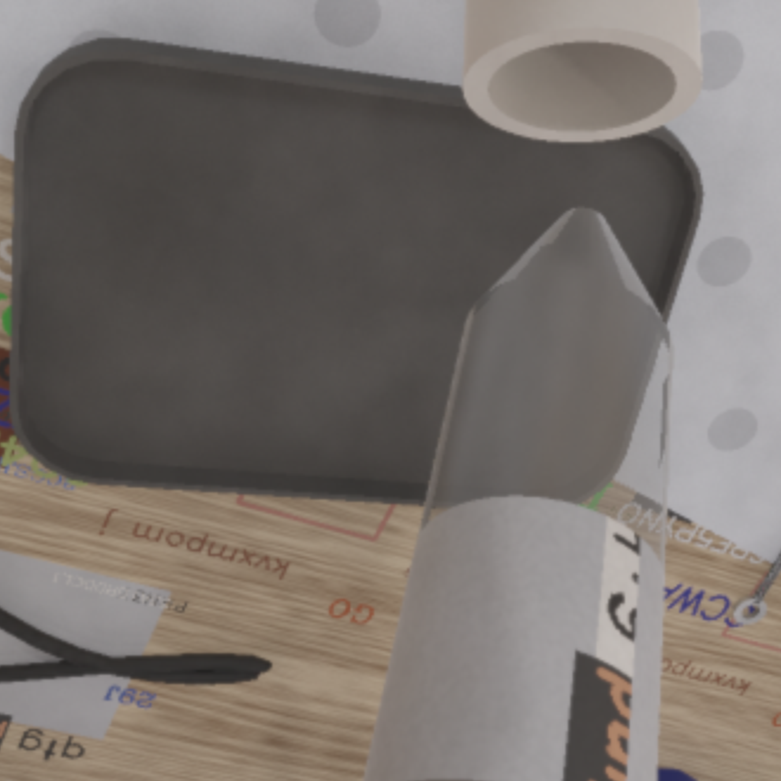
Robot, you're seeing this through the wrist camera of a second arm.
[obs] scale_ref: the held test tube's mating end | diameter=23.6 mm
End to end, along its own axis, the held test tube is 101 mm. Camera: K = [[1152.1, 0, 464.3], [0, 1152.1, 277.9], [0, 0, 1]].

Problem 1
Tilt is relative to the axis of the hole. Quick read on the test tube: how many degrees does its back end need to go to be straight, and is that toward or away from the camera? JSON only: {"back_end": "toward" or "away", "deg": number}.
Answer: {"back_end": "away", "deg": 28}
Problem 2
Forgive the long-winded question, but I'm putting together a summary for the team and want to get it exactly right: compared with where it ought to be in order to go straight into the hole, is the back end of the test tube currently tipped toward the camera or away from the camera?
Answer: Toward
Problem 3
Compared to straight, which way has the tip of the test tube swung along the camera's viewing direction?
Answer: Away from the camera
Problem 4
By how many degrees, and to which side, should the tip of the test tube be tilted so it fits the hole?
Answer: 5° to the left
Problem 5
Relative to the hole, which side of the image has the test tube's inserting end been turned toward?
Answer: Right
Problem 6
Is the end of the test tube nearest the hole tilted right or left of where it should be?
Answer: right
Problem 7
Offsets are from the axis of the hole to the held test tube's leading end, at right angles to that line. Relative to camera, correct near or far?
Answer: Near
